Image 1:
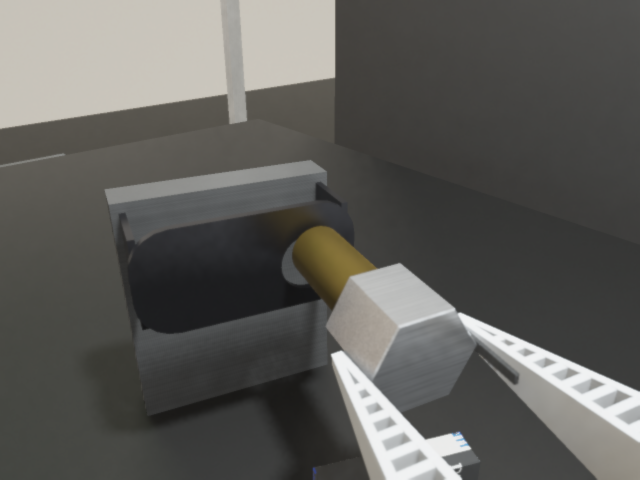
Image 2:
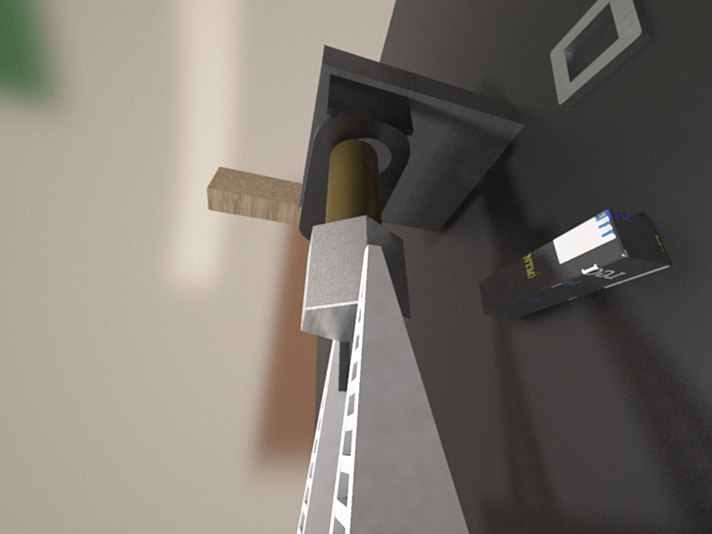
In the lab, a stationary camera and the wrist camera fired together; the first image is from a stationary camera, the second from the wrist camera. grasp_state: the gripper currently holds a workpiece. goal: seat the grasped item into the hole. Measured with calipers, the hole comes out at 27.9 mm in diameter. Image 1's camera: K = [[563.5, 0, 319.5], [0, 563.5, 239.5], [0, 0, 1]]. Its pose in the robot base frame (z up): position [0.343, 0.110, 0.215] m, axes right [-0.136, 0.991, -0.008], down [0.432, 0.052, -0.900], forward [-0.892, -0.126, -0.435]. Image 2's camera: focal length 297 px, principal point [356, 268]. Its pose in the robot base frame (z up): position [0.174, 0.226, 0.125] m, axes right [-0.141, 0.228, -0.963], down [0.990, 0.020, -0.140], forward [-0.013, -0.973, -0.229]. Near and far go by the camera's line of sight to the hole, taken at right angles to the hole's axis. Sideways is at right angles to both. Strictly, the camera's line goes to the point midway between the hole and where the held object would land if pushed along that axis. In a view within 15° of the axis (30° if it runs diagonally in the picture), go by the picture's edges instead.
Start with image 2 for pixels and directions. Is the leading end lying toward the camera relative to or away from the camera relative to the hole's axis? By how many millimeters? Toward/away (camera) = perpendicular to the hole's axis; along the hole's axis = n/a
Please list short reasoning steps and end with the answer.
Image 2: leading end at [354, 158], hole at [365, 161]
Image 1: leading end at [315, 249], hole at [309, 261]
Let g be the gap along the axis, d the offset away from image 2's camera, and s the offset to the right in image 2
s ≈ -5.9 mm
In image 2 it looks -1.6 mm out along the axis: 0.63 g + 0.78 d + 0.02 s = -1.6
In image 1 it looks -2.2 mm out along the axis: 0.58 g - 0.27 d + 0.77 s = -2.2
Solving: g = 2.3 mm, d = -3.8 mm
So: Toward, 3.8 mm
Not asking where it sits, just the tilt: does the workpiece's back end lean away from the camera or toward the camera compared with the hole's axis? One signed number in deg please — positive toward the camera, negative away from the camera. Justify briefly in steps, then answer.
If it were straight, the workpiece would be seen about 38° from end-on
It's seen about 38° from end-on
Its back end leans 38 - 38 = 0°
So: 0
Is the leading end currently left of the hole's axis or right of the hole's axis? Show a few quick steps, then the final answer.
Leading end at [354, 158], hole at [365, 161]
Gap along the axis ≈ 2.4 mm
Pushed straight in, it lands at [354, 155]
Its miss has a component of 11.3 px left
Scale that way ≈ 1.91 px/mm
Offset = 11.3 / 1.91 = 5.9 mm
So: Left
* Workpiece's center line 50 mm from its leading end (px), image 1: [367, 303]
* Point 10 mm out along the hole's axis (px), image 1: [318, 271]
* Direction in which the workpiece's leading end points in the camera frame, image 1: [-0.40, -0.40, 0.83]
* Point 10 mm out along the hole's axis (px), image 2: [365, 174]
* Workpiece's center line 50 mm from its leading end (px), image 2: [353, 235]
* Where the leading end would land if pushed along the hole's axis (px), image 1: [313, 247]
